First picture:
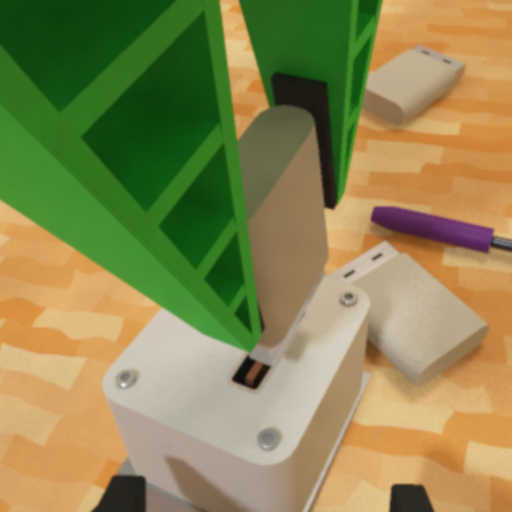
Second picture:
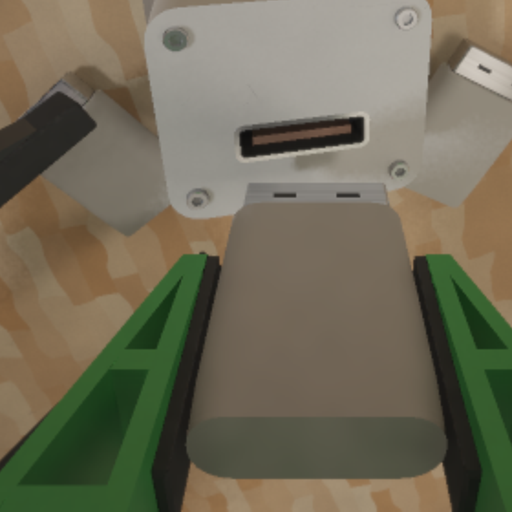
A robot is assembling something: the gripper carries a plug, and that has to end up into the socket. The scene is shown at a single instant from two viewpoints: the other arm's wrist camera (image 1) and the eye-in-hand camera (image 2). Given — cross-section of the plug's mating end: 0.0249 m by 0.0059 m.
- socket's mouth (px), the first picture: (270, 344)
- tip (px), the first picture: (288, 313)
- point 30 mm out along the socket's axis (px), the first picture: (263, 242)
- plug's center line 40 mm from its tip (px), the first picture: (258, 174)
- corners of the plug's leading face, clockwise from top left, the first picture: (301, 265), (326, 273), (274, 367), (248, 357)
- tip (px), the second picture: (316, 195)
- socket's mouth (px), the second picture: (303, 136)
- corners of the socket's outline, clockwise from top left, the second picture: (238, 130), (365, 115), (364, 142), (241, 158)
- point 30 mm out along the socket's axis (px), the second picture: (339, 243)
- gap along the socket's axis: 12.3 mm
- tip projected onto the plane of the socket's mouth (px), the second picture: (304, 157)
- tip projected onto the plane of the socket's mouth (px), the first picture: (289, 351)
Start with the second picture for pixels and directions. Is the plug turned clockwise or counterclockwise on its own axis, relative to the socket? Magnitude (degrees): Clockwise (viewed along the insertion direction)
clockwise, 1.4°
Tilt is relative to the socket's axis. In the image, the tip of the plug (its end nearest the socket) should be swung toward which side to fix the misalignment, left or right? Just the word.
left
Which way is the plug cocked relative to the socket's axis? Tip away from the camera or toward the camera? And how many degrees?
away, 3.6°
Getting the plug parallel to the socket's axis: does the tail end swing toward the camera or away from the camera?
away
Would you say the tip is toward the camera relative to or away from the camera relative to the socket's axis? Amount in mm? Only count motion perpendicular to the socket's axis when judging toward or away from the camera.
away, 4.8 mm
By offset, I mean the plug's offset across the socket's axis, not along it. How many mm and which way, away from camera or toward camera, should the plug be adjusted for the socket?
4.8 mm toward the camera.
